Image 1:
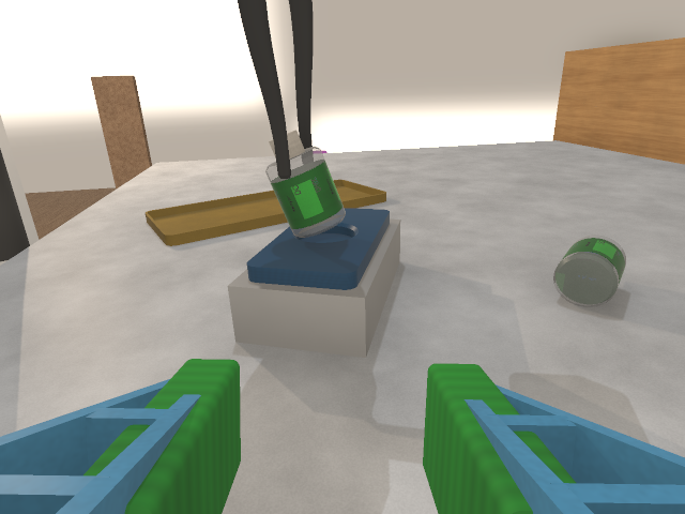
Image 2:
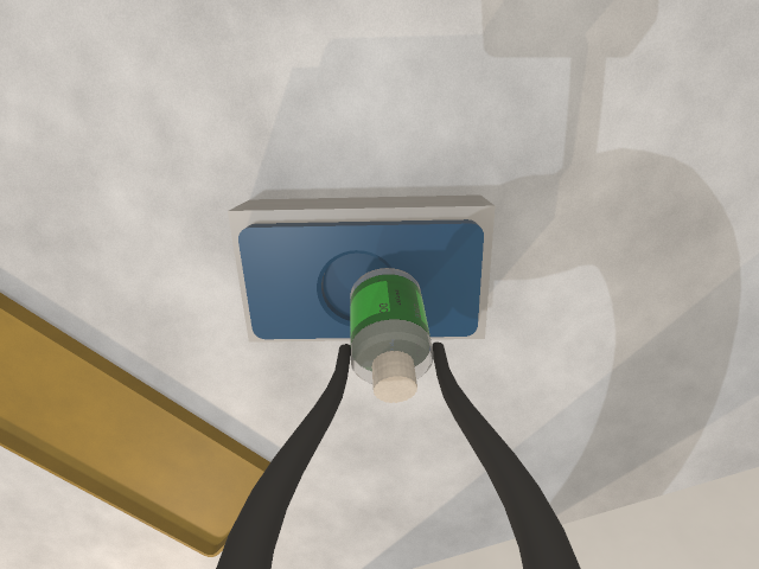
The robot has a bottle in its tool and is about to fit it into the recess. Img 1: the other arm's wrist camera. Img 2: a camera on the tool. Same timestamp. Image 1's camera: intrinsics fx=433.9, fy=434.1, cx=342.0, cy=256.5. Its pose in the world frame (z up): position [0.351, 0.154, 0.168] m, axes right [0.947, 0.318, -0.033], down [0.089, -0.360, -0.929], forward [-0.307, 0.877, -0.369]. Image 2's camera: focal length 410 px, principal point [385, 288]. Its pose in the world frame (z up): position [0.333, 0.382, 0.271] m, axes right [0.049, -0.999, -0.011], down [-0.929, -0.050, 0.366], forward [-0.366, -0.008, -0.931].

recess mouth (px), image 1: [325, 231]
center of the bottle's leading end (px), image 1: [320, 226]
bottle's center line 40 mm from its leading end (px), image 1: [293, 162]
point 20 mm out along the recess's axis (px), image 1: [324, 200]
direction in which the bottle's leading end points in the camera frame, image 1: [0.36, 0.87, 0.33]
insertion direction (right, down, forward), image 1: [0.03, 0.93, 0.37]
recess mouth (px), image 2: [358, 290]
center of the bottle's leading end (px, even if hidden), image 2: [385, 293]
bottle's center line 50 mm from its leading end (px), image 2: [394, 378]
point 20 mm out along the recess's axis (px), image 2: [354, 306]
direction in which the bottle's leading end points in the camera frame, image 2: [-0.07, -0.65, 0.76]
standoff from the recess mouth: 8.1 mm
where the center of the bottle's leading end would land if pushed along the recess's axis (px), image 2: [385, 287]
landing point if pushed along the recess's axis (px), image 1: [321, 239]
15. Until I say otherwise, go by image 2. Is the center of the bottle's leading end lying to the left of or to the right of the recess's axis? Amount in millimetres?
right, 13.3 mm
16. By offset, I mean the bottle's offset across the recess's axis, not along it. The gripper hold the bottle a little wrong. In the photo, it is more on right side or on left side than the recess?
Right side
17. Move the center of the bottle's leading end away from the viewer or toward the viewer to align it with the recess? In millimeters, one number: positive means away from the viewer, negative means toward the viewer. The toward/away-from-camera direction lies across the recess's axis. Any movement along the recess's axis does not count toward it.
3.4
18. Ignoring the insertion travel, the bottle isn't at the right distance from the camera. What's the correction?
Move it farther from the camera.
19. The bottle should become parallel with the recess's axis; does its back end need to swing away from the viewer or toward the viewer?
toward
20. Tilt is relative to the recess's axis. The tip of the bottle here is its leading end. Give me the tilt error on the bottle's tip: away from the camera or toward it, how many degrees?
Toward the camera, 18°
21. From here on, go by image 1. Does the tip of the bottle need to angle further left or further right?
Further left
